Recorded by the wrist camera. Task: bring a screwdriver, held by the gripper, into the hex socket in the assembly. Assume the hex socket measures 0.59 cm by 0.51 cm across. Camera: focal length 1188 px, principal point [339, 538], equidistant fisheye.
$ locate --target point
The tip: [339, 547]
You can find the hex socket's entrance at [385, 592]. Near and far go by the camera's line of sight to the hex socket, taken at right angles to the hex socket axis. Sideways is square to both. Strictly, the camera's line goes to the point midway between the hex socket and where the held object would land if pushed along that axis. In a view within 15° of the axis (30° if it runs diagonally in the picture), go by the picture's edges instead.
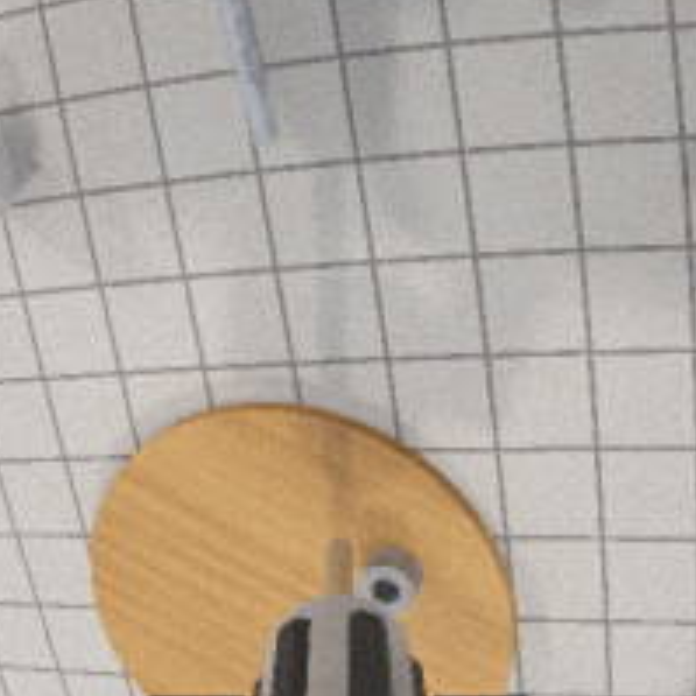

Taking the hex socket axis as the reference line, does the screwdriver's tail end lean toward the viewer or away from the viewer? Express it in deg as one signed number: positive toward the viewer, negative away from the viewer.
16
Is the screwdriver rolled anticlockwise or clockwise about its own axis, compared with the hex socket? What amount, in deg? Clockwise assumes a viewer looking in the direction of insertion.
Hard to tell from this view: somewhere between 16° anticlockwise and 54° anticlockwise. I'd look again from closer, or from another side.
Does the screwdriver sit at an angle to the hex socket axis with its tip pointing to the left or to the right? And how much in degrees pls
Left, 11°
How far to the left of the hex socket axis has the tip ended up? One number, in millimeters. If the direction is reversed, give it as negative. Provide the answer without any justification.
11.5
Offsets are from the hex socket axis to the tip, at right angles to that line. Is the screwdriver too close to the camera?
Yes.
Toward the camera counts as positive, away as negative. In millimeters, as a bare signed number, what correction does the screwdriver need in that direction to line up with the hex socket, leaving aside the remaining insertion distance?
-4.5
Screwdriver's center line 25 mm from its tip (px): [339, 600]
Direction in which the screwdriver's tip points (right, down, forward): [0.00, -0.34, 0.94]
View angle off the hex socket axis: 35°
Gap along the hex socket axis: 0.8 mm
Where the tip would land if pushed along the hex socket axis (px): [340, 545]
